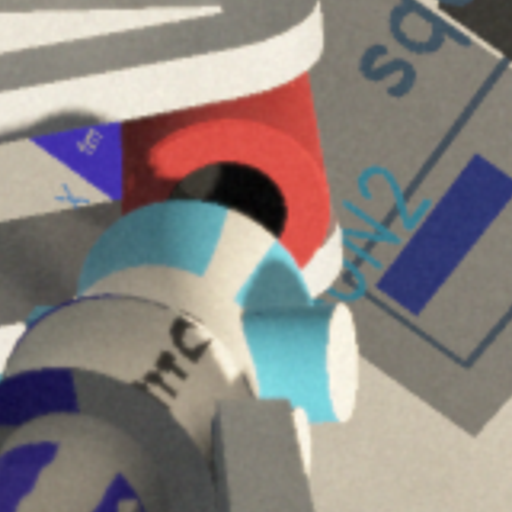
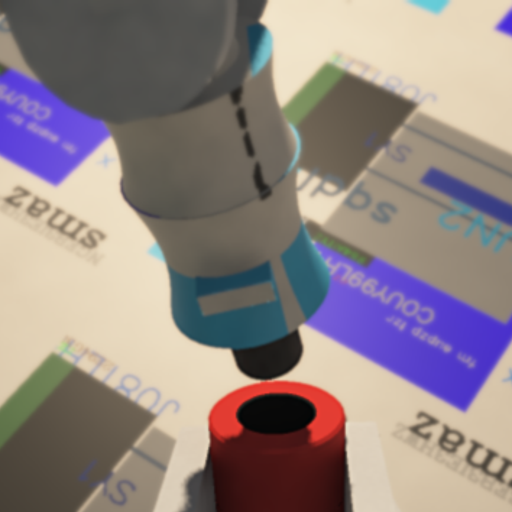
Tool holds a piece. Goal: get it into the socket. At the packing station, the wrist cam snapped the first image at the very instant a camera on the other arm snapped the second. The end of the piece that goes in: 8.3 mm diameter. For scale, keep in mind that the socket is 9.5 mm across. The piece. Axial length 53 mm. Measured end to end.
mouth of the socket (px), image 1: (226, 215)
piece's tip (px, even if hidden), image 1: (229, 262)
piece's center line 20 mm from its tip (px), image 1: (158, 374)
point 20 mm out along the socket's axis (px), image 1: (238, 355)
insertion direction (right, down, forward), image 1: [-0.02, -0.57, 0.82]
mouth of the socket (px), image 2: (276, 412)
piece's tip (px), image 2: (270, 356)
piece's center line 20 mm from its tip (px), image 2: (227, 220)
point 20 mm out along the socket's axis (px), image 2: (269, 260)
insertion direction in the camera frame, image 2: [0.04, 0.85, 0.52]
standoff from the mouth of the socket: 7.9 mm
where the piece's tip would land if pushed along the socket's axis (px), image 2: (272, 413)
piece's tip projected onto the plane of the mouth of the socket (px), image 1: (224, 211)
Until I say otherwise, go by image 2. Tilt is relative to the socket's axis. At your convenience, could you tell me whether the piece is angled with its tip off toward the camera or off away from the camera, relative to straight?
Away
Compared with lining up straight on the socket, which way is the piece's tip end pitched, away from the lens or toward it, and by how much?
Away from the lens, 16°
